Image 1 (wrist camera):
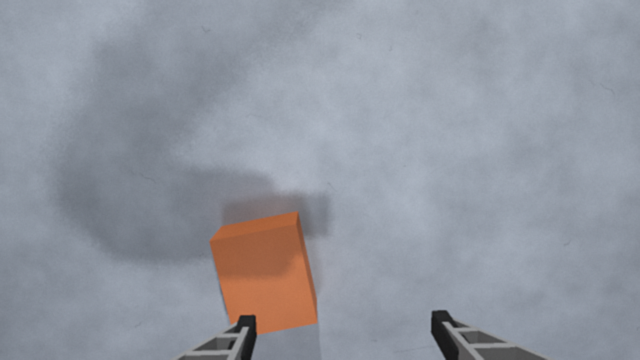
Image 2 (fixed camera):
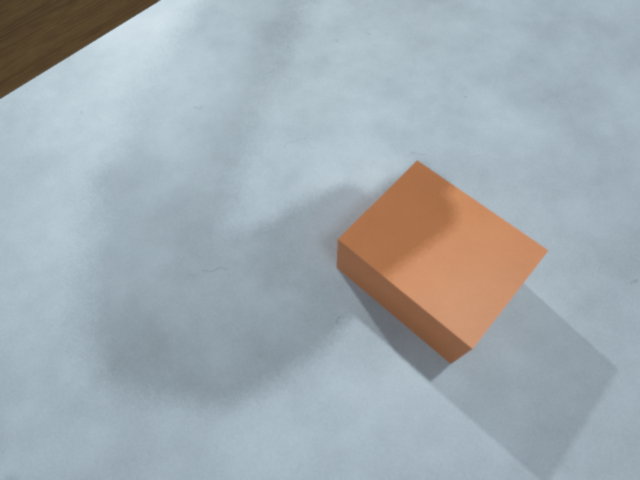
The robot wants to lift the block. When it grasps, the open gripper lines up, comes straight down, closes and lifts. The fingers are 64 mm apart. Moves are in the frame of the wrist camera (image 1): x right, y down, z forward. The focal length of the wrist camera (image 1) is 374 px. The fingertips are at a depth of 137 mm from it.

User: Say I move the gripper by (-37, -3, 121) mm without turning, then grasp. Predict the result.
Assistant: A finger hits the block on the way in.

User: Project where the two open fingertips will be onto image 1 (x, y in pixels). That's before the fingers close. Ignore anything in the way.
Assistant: (232, 252) and (325, 250)

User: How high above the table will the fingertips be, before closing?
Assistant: 9 mm

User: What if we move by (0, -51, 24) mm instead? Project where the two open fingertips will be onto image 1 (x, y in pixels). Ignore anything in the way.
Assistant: (266, 185) and (414, 183)

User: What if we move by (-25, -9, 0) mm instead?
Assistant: (187, 300) and (361, 296)

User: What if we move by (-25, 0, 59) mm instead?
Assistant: (228, 282) and (350, 279)

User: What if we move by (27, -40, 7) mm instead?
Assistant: (331, 214) and (495, 211)

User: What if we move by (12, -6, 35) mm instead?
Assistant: (296, 283) and (434, 280)

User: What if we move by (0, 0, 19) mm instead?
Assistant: (264, 307) and (417, 304)

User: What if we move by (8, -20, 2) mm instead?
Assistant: (280, 270) and (451, 266)
